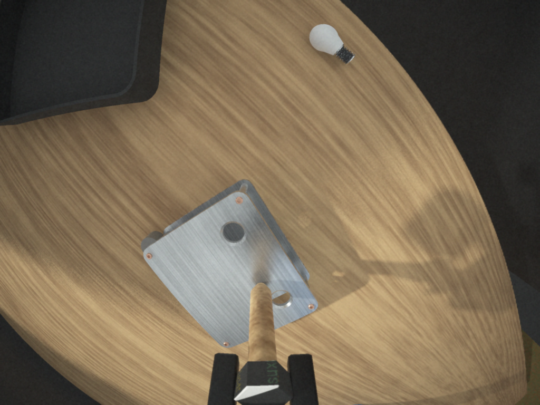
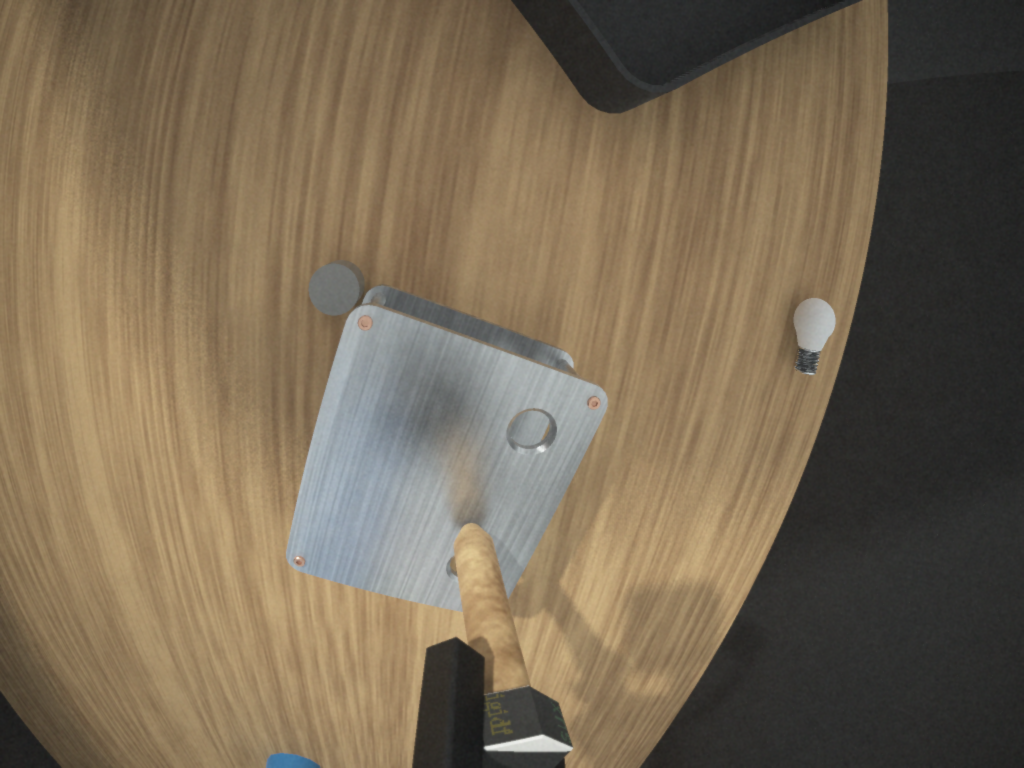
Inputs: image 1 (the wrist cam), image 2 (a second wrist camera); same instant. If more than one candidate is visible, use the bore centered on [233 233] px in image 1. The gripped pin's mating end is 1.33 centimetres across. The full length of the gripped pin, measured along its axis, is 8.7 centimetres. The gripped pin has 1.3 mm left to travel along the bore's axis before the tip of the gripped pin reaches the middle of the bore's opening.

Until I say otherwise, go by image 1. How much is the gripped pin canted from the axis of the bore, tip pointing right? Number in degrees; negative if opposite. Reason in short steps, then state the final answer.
Tip at (260, 287)
50 mm back along its center line: (261, 339)
If it were straight, that would be at (259, 340)
The difference has a component of 2.2 px right
At about 1.98 px/mm, that's 2.2 / 1.98 = 1.1 mm
Its back end leans asin(1.1 / 50) = 1° that way, so its tip points left
Answer: -1
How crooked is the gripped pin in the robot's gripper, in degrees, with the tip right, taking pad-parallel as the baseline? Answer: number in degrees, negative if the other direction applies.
-1
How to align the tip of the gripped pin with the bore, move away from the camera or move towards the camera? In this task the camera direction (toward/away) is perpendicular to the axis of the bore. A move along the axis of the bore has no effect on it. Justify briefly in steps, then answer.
Image 1: tip at (260, 287), bore at (233, 233)
Image 2: tip at (470, 531), bore at (531, 432)
Let g be the gap along the axis, d the offset away from image 1's camera, and s the offset to the right in image 1
s ≈ 22.0 mm
In image 1 it looks 28.7 mm out along the axis: 0.39 g + 0.91 d - 0.16 s = 28.7
In image 2 it looks 22.2 mm out along the axis: 0.46 g + 0.06 d + 0.88 s = 22.2
Solving: g = 1.6 mm, d = 34.7 mm
Answer: towards
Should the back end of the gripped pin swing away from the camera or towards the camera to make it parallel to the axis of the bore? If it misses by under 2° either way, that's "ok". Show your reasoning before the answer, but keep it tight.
If it were straight, the gripped pin would be seen about 34° from end-on
It's seen about 33° from end-on
Its back end leans 34 - 33 = 1° towards the camera, so its tip points away from the camera
Answer: ok
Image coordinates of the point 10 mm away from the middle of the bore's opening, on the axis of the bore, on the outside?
(231, 240)
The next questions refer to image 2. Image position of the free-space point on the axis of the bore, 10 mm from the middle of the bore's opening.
(538, 446)
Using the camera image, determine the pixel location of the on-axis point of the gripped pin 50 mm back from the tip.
(492, 641)
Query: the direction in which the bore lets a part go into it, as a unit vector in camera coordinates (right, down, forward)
[-0.16, -0.33, 0.93]
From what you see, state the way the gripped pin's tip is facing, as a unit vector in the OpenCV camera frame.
[-0.18, -0.34, 0.92]
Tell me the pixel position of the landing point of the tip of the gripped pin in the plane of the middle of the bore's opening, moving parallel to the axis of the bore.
(470, 529)
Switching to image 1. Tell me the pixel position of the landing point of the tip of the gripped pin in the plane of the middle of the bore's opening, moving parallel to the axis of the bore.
(260, 285)
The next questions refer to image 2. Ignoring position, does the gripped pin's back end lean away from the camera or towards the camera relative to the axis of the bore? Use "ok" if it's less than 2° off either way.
ok
